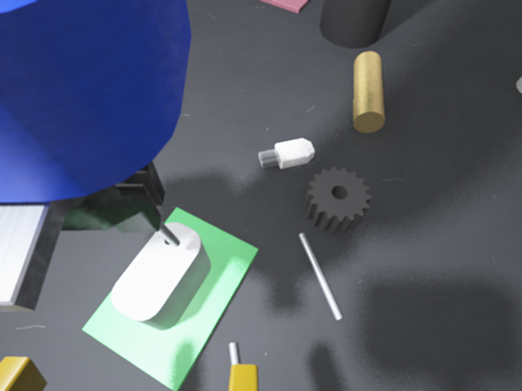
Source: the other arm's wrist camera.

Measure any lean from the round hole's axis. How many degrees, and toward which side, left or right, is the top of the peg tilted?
7 degrees, left
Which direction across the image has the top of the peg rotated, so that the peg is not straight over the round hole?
Left
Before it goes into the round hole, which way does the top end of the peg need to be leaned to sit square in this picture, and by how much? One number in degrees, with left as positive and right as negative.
-7°
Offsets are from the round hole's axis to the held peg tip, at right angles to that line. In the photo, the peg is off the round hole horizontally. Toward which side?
The right side
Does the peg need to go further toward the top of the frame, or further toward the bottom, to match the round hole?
Further toward the top
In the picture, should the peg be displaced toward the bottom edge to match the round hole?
No
